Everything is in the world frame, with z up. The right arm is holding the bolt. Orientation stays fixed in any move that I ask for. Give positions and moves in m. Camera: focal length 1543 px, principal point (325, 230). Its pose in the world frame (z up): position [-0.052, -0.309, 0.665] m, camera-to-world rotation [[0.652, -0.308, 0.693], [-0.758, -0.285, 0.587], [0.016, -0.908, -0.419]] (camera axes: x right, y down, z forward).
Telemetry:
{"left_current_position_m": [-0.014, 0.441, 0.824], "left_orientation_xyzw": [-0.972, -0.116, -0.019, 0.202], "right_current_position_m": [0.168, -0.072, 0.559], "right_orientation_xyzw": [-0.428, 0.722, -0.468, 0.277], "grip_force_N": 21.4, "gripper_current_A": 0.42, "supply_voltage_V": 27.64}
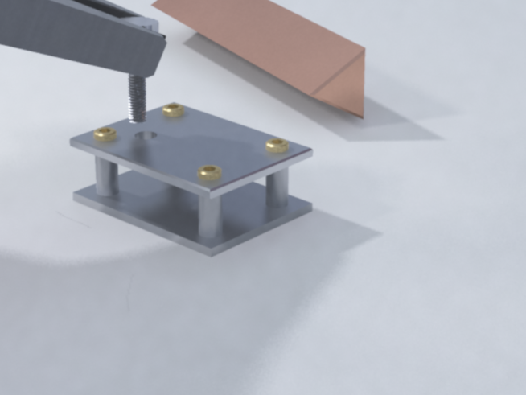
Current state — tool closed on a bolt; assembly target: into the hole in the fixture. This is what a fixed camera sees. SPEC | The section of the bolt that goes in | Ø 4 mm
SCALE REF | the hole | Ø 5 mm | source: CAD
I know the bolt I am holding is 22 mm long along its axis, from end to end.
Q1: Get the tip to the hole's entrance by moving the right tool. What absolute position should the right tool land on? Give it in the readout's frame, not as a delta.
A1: [0.168, -0.075, 0.557]

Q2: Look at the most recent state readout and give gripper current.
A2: 0.42 A

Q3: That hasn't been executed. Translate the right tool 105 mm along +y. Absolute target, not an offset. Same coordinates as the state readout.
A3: [0.168, 0.033, 0.559]
